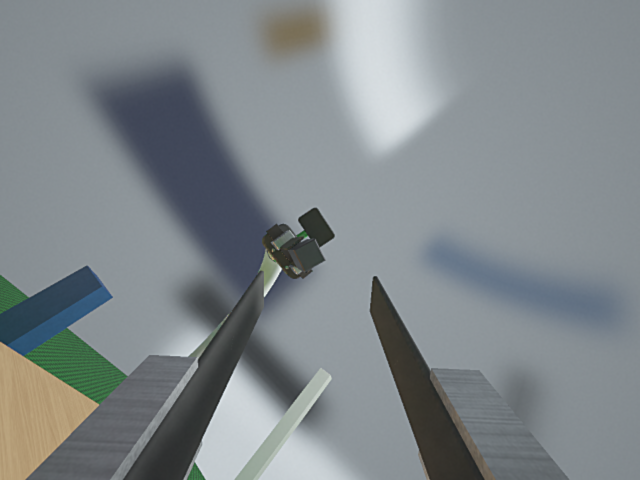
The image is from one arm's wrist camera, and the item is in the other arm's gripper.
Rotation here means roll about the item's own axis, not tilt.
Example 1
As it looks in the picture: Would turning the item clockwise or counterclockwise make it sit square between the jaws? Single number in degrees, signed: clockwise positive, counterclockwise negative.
-10
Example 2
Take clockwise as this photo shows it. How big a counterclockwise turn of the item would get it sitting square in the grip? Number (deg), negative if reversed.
10
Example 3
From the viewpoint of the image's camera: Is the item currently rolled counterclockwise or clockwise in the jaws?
Clockwise
